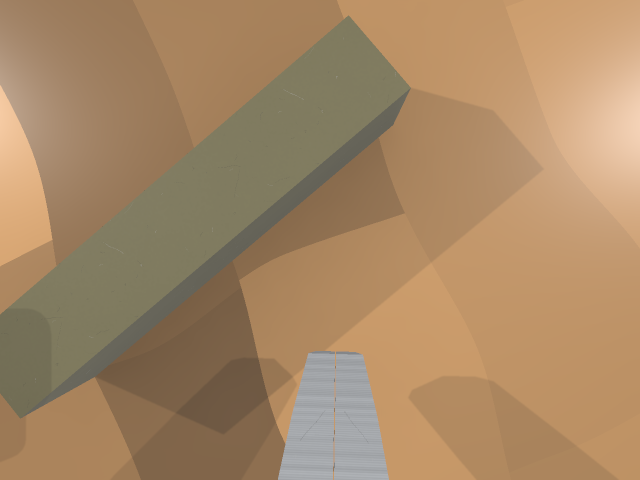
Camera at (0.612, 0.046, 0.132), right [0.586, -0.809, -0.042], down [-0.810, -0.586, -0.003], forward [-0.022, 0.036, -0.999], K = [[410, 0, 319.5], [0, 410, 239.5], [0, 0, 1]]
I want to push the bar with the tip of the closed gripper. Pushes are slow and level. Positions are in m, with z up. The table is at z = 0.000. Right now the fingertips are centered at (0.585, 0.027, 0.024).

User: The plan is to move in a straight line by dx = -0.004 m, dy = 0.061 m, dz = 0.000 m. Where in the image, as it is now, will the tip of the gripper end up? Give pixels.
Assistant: (145, 241)

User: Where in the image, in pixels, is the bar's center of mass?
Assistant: (202, 222)

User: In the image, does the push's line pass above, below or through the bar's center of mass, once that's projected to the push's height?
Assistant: Below it

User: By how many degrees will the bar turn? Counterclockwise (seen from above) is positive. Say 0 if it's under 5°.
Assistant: -21
